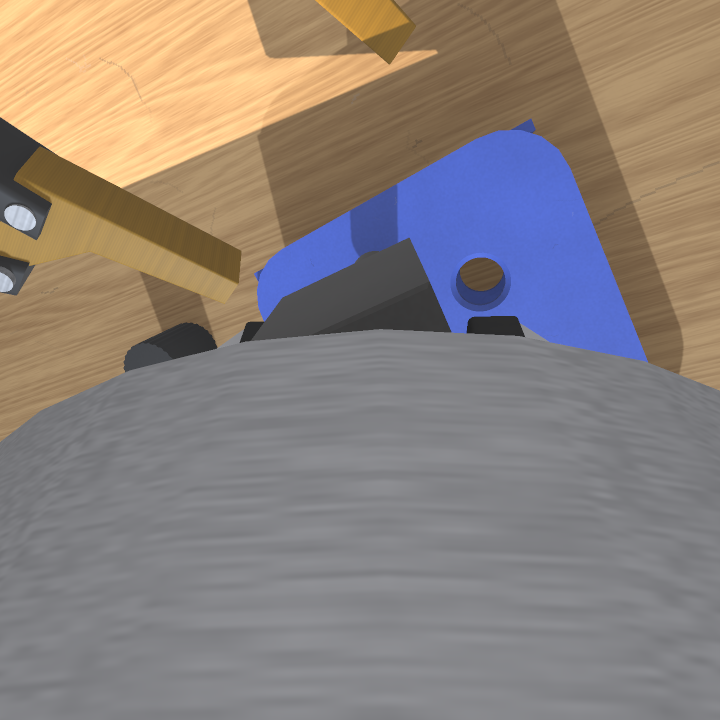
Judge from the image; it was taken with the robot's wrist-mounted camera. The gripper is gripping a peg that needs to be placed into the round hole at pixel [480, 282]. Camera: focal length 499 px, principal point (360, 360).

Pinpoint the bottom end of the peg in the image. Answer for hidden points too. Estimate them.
(375, 273)
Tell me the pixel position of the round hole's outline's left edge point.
(455, 281)
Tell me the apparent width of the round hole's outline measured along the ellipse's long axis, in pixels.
50 px
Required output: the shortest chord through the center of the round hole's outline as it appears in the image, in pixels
48 px
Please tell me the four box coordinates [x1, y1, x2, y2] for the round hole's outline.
[455, 258, 505, 306]
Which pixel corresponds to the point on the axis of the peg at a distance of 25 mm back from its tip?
(374, 294)
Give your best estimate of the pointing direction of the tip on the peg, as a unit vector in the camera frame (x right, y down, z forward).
[0.03, -0.36, 0.93]
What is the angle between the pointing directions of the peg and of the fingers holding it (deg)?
18°
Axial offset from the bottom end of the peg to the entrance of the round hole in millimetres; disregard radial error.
Unclear from nearly end-on: roughly 0 to 12 mm. A side view would help.
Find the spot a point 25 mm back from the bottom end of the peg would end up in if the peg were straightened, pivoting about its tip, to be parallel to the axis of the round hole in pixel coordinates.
(352, 292)
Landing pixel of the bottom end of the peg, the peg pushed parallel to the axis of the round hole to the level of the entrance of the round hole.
(378, 271)
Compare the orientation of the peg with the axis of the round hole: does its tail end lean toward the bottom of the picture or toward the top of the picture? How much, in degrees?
down, 1°
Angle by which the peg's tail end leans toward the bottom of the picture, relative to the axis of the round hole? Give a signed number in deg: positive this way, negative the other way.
+1
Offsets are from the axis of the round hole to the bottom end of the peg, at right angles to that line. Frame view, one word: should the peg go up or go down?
down
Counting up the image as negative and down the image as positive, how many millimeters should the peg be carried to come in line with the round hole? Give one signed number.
+1.9 mm
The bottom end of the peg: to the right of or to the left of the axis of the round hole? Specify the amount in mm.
left, 28.7 mm
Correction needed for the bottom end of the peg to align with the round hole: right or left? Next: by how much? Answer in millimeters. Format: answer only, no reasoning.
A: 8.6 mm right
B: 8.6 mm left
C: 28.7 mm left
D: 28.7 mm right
D
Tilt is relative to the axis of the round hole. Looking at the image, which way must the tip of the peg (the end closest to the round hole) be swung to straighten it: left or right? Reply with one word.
right
